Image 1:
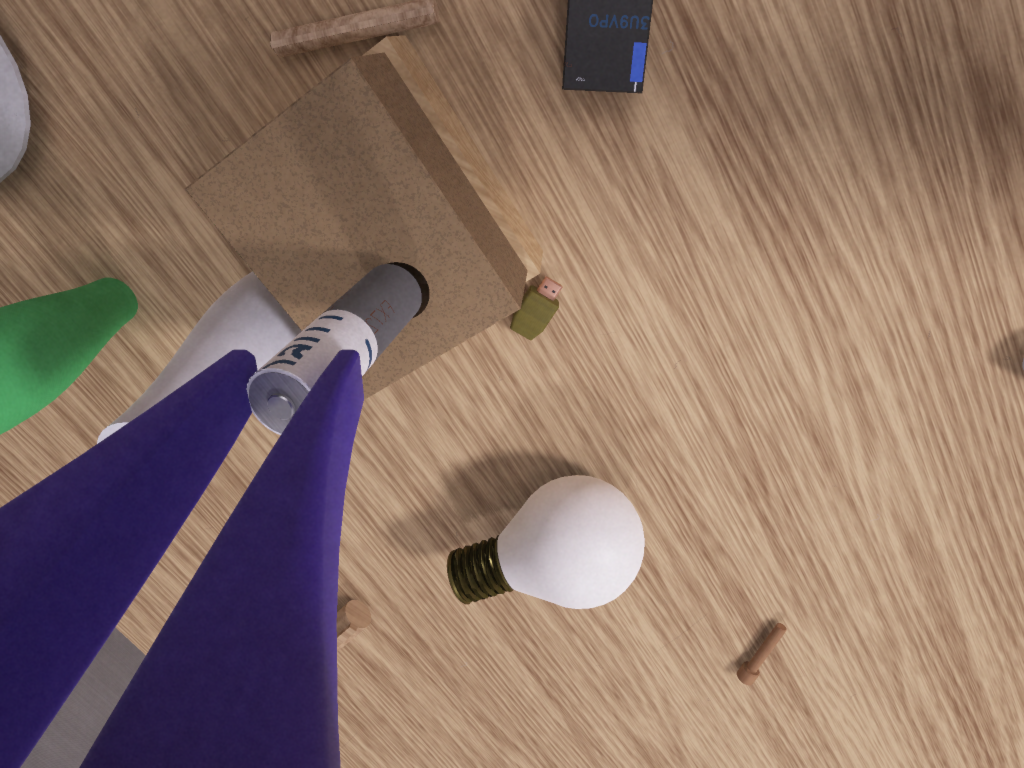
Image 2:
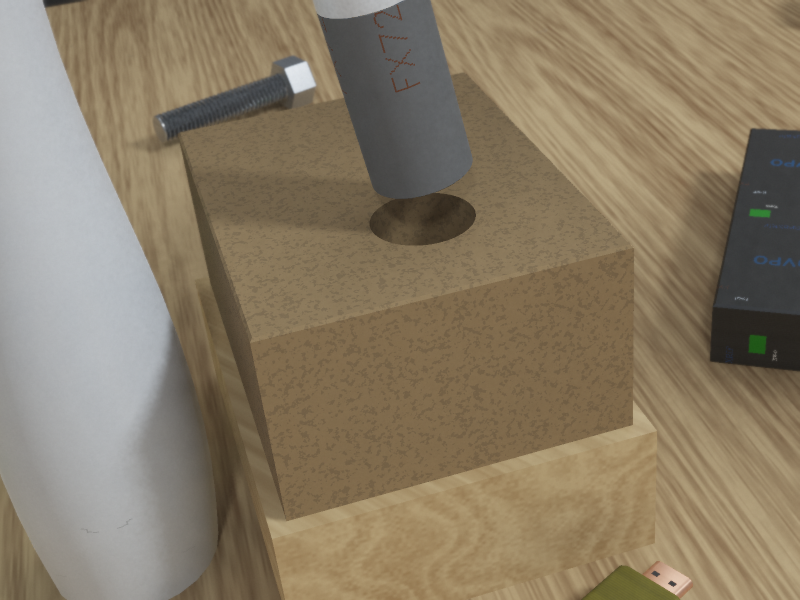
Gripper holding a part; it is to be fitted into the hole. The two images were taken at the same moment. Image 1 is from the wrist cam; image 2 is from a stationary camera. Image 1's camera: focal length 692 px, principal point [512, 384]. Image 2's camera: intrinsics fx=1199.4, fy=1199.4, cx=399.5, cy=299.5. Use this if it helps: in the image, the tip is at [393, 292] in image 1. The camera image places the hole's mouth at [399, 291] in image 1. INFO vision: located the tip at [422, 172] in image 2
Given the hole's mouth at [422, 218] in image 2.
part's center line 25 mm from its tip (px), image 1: [358, 328]
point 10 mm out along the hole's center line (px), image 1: [392, 303]
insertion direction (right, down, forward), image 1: [0.08, -0.46, 0.88]
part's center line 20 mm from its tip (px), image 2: [392, 69]
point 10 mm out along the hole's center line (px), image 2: [417, 168]
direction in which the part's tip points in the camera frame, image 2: [0.26, 0.81, 0.53]
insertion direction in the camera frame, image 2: [0.10, 0.84, 0.54]
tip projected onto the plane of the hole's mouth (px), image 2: [426, 211]
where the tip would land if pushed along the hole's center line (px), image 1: [399, 283]
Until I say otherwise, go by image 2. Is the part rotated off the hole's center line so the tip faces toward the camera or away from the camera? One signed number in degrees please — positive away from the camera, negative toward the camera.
0
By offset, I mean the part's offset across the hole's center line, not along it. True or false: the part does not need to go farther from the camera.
True
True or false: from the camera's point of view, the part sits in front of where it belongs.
False
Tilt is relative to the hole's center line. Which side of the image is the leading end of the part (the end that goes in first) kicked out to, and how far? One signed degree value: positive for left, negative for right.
-10°
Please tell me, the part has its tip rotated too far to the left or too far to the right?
Too far to the right.
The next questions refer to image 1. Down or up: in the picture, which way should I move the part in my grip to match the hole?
down
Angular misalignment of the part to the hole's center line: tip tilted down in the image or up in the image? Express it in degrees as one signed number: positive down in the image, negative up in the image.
-3
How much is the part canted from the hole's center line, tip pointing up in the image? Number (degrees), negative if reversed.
3
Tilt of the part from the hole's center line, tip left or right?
right
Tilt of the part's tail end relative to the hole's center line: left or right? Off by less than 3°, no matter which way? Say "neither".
left
